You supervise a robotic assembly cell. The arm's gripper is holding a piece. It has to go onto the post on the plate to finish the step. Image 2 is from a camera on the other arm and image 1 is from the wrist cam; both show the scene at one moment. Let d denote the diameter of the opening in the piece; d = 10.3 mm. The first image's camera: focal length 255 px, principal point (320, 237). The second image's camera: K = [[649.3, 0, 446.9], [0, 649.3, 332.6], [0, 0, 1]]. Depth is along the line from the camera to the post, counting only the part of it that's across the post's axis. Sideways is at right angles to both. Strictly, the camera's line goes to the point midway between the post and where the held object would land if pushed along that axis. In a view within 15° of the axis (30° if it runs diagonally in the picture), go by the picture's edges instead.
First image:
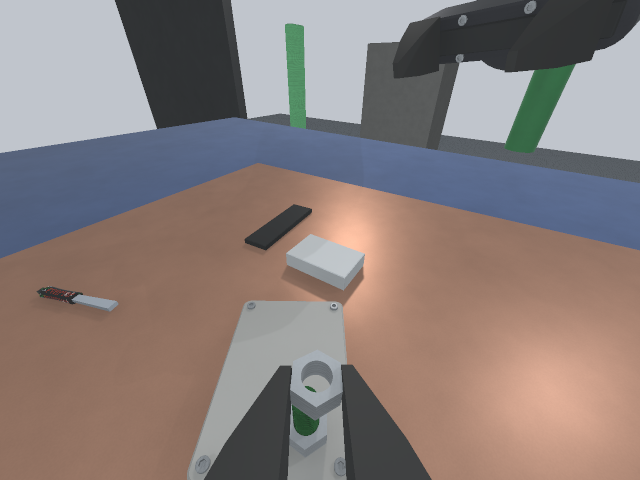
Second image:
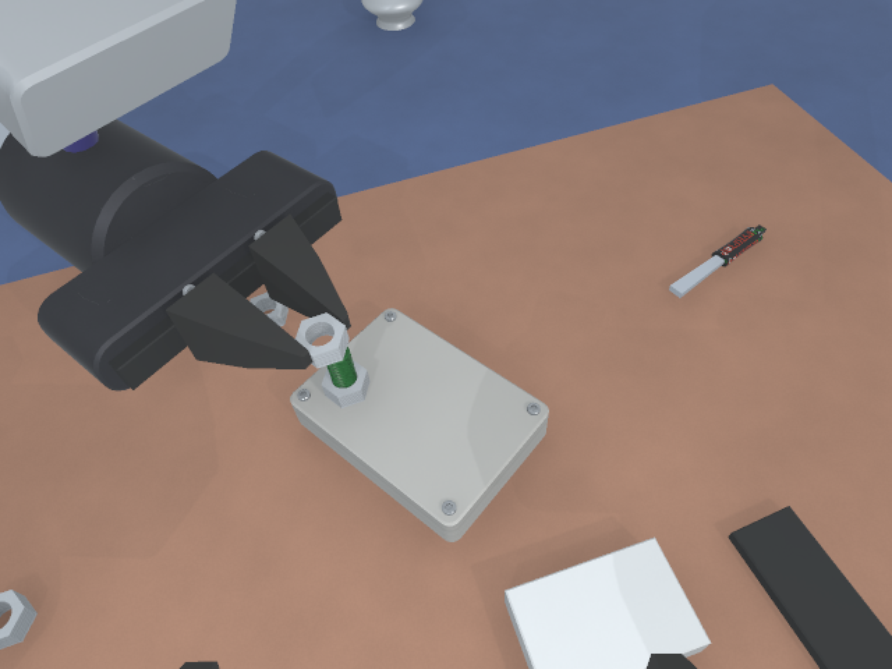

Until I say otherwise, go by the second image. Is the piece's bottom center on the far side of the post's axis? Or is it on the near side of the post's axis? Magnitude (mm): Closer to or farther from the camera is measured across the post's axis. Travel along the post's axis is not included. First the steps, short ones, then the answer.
The second image: bottom at (324, 347), post at (336, 352)
The first image: bottom at (315, 389), post at (305, 399)
Let g be the gap along the axis, d the offset away from the second image's camera, and s the offset to the right in the second image
s ≈ -3.3 mm
In the second image it looks 2.9 mm out along the axis: 0.62 g + 0.79 d + 0.01 s = 2.9
In the first image it looks 2.4 mm out along the axis: 0.41 g - 0.73 d + 0.55 s = 2.4
Solving: g = 7.0 mm, d = -1.8 mm
=> 1.8 mm to the near side
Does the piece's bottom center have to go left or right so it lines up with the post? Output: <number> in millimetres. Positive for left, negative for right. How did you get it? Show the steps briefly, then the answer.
Bottom at (324, 347), post at (336, 352)
Gap along the axis ≈ 7.1 mm
Pushed straight on, it lands at (328, 358)
Its miss has a component of 9.2 px left
Scale that way ≈ 2.76 px/mm
Offset = 9.2 / 2.76 = 3.3 mm
=> -3.3
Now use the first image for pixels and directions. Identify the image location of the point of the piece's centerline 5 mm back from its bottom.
(316, 381)
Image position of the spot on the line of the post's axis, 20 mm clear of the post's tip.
(303, 368)
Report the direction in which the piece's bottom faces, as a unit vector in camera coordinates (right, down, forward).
[-0.05, 0.85, 0.53]
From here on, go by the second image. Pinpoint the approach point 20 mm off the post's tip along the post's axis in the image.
(325, 318)
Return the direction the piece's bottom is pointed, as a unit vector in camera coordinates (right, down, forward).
[0.06, 0.56, 0.82]
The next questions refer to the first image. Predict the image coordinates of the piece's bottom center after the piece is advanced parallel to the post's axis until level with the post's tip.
(315, 399)
